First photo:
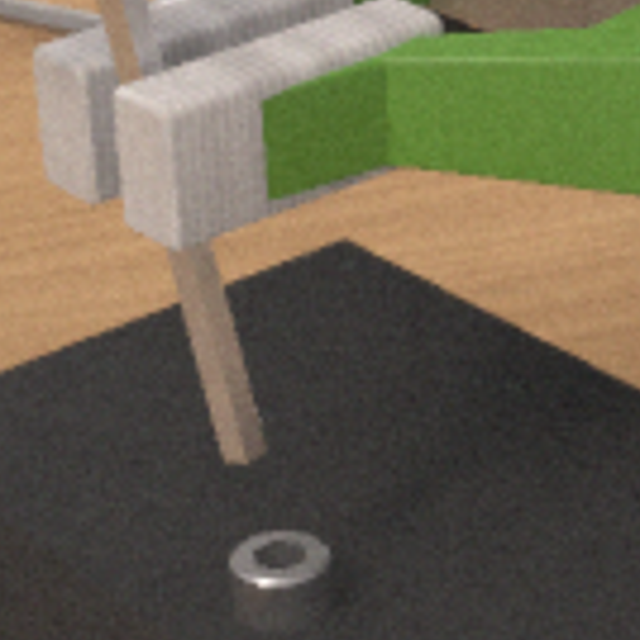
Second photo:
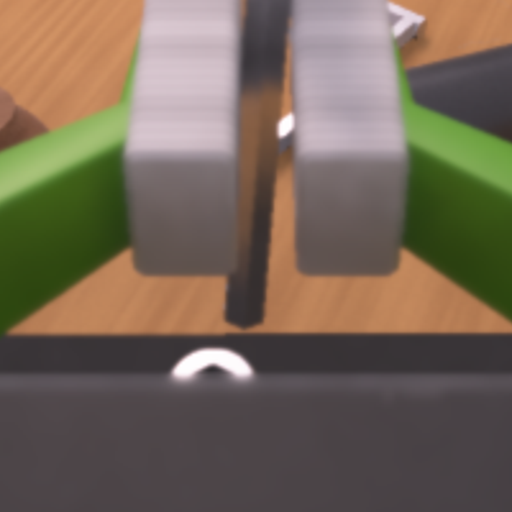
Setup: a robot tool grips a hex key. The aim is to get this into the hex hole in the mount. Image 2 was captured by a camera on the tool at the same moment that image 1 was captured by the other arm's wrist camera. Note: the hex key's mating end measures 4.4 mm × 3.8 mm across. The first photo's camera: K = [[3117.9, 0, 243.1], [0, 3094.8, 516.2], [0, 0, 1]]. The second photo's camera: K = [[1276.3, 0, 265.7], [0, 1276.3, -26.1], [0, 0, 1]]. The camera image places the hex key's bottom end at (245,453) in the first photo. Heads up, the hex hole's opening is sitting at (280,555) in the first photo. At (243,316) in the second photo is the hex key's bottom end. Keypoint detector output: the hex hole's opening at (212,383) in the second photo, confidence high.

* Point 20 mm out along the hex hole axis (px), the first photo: (265,354)
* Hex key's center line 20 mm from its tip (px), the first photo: (191,255)
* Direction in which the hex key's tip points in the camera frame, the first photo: [0.22, 0.82, 0.53]
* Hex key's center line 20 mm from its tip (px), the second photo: (257,142)
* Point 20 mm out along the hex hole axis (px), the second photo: (207,243)
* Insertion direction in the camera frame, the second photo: [0.00, 0.82, 0.58]
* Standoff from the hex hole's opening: 9.2 mm
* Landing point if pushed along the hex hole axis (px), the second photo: (244,377)
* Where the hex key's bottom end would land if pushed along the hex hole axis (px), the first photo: (252,543)
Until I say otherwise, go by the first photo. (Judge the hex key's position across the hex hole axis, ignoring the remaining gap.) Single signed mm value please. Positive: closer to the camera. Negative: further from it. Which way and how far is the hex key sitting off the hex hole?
-2.3
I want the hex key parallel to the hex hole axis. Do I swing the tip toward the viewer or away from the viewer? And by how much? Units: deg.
1.5° toward
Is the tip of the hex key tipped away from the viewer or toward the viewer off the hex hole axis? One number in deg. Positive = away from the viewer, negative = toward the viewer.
1.5
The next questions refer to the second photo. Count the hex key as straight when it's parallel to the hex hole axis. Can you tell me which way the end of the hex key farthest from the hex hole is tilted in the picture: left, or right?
Right
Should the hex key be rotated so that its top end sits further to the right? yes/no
no
